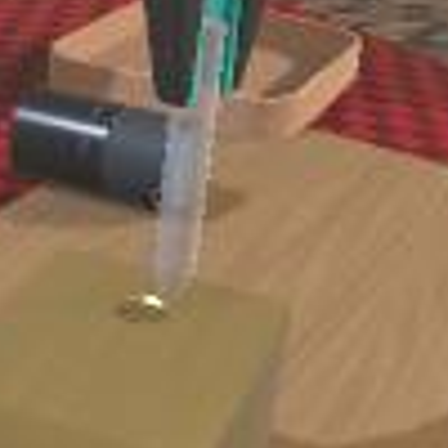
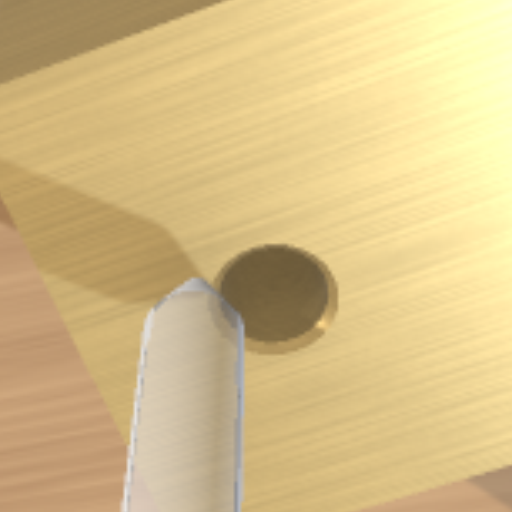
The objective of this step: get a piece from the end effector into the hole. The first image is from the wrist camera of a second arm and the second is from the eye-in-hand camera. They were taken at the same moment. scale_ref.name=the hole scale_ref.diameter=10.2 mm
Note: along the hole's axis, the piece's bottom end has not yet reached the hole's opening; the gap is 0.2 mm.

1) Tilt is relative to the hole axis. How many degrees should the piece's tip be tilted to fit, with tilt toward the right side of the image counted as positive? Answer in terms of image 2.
-2°
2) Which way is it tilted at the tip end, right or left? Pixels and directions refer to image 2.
right
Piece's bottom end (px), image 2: x=197, y=287
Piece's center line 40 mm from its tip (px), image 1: x=192, y=120
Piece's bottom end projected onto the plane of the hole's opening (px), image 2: x=197, y=286
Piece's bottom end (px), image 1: x=168, y=300
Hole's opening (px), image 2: x=273, y=300
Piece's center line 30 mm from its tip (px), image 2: x=183, y=488
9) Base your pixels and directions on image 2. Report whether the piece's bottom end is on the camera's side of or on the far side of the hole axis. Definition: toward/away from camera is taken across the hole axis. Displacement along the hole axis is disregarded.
Camera's side
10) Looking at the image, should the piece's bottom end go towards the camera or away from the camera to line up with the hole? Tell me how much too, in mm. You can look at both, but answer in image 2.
Away, 1.9 mm
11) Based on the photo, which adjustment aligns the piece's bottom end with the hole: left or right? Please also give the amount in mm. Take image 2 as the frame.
Right, 7.0 mm
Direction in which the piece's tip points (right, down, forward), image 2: [0.05, -0.54, 0.84]
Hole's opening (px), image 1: x=141, y=309
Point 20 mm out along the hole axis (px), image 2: x=284, y=427
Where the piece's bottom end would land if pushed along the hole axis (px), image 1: x=168, y=301
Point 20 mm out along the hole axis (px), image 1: x=150, y=222
